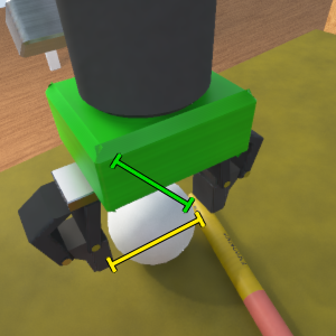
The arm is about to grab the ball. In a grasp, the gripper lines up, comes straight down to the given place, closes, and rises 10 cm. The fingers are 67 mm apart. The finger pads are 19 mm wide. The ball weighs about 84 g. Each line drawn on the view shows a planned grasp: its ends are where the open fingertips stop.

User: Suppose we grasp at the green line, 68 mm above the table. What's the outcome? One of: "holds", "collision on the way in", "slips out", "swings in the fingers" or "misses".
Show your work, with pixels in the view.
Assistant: Open fingertips: (115, 161) and (188, 205)
Way in: clear.
Between the pads: nothing. They close 4 mm short of it.
Answer: misses
